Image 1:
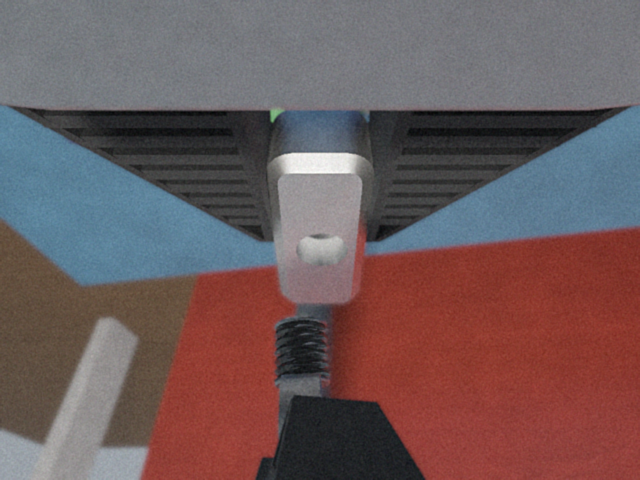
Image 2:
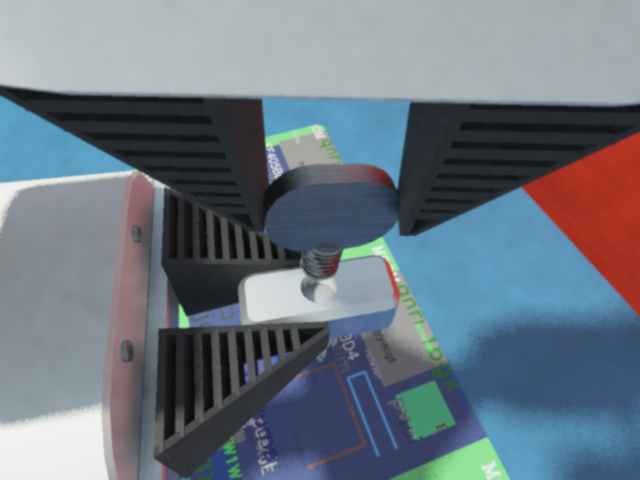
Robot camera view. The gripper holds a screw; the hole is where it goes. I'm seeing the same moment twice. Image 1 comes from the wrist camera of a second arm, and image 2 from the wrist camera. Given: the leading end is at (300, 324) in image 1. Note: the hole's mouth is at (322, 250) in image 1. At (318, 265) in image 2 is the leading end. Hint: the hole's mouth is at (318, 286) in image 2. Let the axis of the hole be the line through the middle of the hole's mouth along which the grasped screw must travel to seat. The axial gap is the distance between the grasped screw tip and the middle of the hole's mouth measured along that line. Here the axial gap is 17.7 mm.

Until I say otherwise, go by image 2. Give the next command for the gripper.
Tilt the screw's rear end 8° left and 5° closer to the camera, pivoting on its leading end. Shift the screw 4.0 mm farther from the camera. Then push it straight in.
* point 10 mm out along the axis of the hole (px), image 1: (322, 290)
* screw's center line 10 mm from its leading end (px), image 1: (302, 380)
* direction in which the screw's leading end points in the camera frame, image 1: [-0.05, -0.86, 0.51]
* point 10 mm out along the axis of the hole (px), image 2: (318, 268)
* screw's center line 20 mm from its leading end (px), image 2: (331, 211)
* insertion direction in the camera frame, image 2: [0.00, 0.58, 0.81]
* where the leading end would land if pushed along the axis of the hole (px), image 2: (319, 298)
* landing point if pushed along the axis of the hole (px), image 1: (303, 248)
